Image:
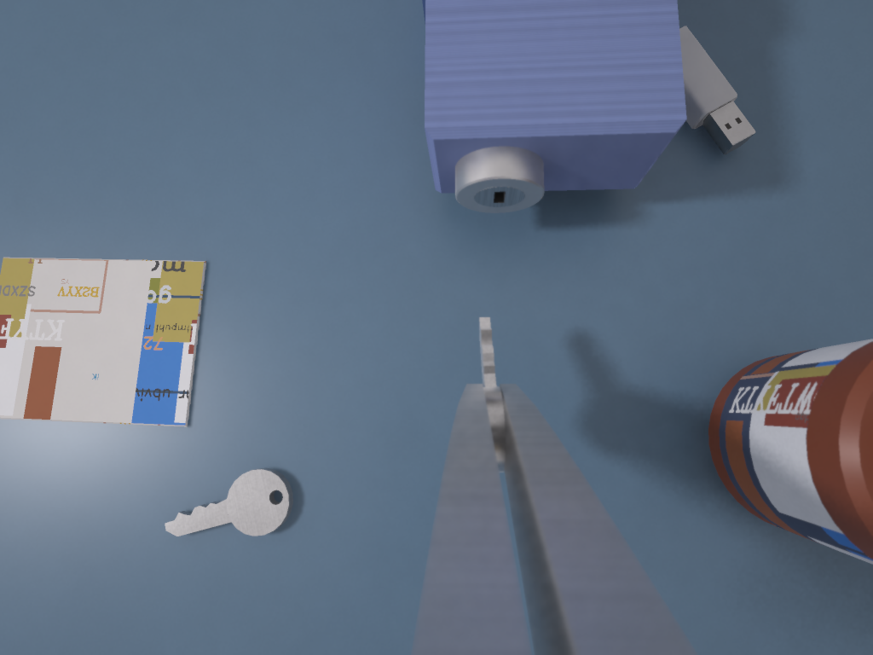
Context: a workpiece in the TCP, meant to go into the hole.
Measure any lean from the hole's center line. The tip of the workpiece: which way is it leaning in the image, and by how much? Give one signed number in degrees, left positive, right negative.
3°
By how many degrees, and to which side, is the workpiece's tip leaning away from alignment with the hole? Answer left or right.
3 degrees, left
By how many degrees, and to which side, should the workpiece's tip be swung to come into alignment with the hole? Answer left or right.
3 degrees, right
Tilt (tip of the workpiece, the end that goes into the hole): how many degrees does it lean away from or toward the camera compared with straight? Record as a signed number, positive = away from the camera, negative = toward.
21°
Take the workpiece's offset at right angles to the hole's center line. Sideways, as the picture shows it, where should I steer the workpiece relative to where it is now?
Further right
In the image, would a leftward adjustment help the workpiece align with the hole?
No
